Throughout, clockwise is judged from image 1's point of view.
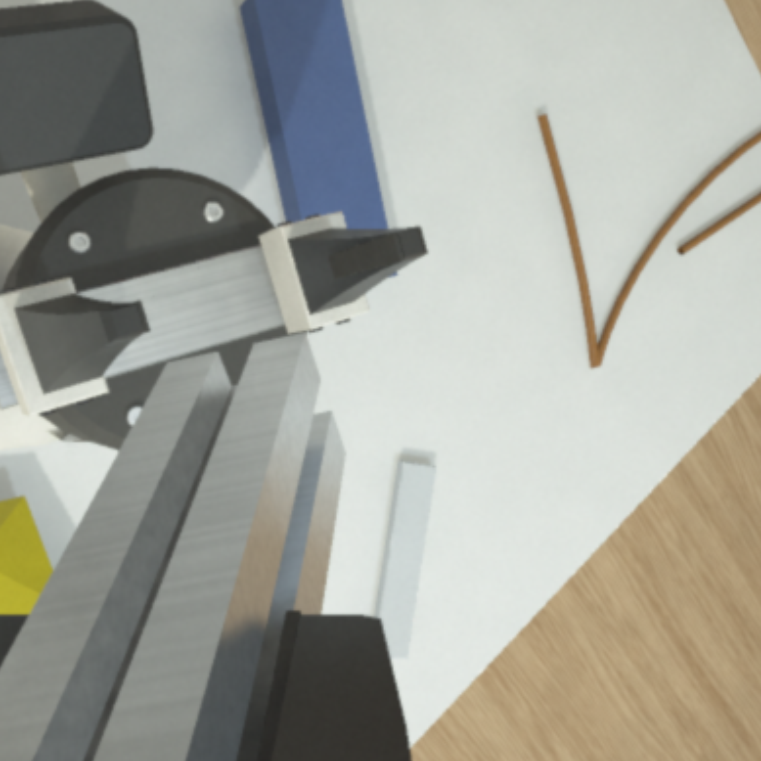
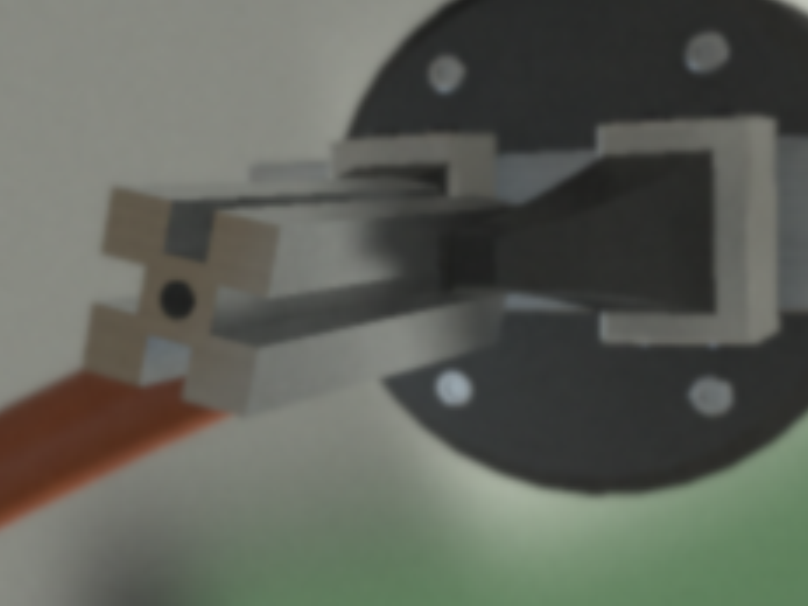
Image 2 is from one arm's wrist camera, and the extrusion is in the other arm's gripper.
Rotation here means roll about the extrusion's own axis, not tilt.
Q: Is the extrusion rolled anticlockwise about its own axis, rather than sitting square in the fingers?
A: Yes
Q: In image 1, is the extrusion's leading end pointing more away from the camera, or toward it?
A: Away
